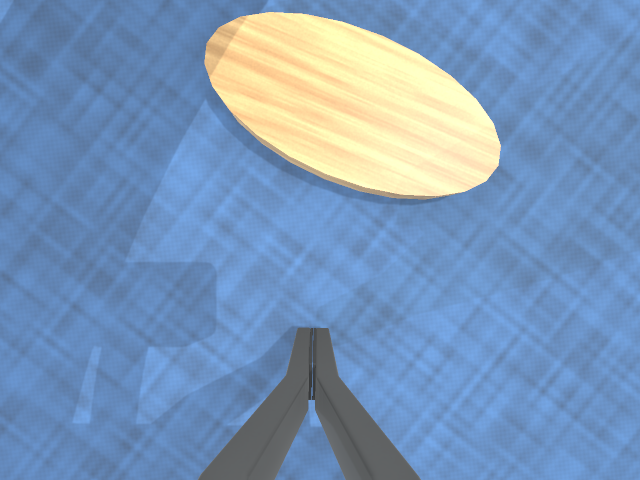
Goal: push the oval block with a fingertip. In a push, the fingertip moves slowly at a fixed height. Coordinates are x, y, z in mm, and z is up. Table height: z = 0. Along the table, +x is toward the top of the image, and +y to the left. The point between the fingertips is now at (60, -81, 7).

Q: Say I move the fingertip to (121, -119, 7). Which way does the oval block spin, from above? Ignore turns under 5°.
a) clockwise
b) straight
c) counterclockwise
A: c
